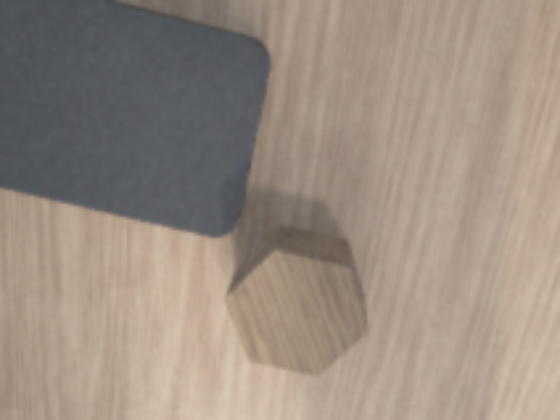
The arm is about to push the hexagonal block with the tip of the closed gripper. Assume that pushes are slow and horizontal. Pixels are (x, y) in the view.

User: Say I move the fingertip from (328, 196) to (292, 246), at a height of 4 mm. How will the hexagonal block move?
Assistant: It slides, and turns counterclockwise by about 15° (seen from above).
